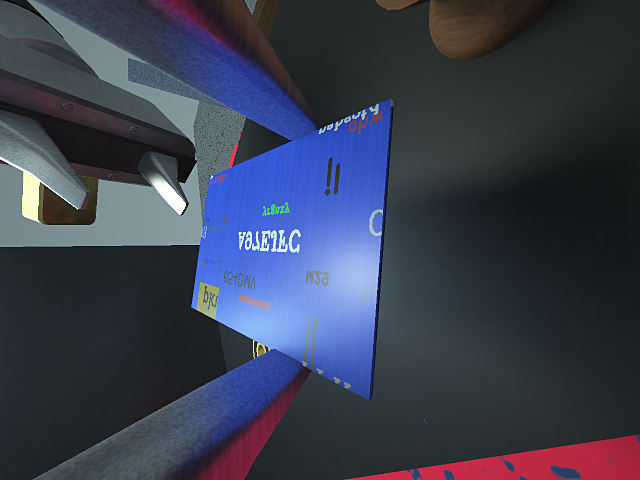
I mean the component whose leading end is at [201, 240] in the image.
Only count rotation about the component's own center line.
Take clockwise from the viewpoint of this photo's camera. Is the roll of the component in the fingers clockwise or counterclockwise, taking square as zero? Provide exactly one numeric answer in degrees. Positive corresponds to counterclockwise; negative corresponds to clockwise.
-8

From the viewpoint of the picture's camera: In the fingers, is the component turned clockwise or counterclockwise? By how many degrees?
Clockwise, 8 deg

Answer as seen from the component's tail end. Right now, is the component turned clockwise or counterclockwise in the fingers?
Clockwise
